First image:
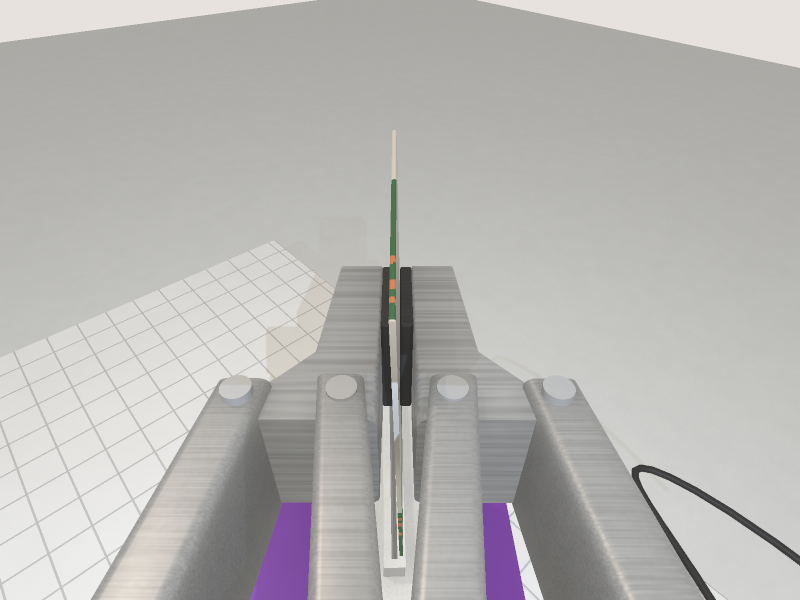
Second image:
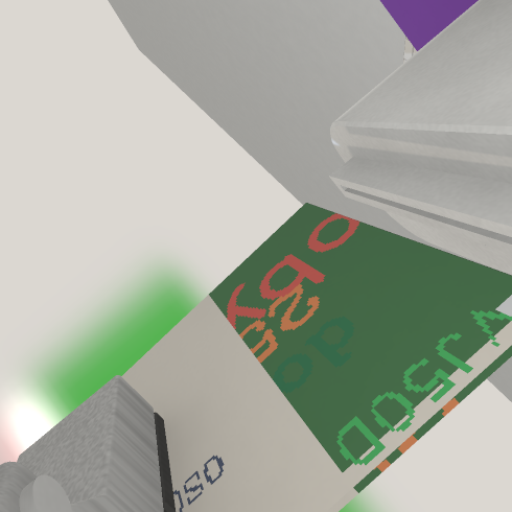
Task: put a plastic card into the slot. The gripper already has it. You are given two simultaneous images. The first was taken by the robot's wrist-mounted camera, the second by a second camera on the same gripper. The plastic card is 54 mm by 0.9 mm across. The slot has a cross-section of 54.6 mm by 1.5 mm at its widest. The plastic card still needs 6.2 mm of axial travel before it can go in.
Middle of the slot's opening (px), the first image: [392, 462]
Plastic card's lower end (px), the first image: [400, 456]
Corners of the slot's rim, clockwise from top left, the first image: [389, 391], [393, 391], [397, 555], [391, 555]
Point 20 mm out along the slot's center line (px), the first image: [394, 423]
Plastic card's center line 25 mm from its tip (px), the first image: [399, 407]
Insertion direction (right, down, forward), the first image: [-0.03, 0.75, 0.66]
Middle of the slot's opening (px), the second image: [427, 214]
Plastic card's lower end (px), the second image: [391, 233]
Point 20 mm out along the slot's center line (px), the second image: [320, 300]
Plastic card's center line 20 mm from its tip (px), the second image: [290, 327]
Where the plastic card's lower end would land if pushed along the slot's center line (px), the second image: [425, 205]
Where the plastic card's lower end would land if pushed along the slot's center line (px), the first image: [400, 467]
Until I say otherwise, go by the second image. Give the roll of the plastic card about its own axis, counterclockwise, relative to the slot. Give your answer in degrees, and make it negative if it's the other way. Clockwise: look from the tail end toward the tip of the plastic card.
-1
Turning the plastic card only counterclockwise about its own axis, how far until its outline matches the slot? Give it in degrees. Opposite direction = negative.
1
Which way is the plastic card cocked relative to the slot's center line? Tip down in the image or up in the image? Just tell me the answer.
Up
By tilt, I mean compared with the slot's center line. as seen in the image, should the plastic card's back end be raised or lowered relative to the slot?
it should be raised.
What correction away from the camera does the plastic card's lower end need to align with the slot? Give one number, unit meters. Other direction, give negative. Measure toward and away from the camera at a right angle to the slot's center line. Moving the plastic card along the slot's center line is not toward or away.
0.0024
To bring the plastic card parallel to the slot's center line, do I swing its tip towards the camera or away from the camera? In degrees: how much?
1° towards
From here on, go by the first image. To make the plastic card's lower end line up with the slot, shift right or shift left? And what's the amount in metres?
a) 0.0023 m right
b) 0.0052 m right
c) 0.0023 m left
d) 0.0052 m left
c
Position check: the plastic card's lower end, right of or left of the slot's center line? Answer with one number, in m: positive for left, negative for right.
-0.0023
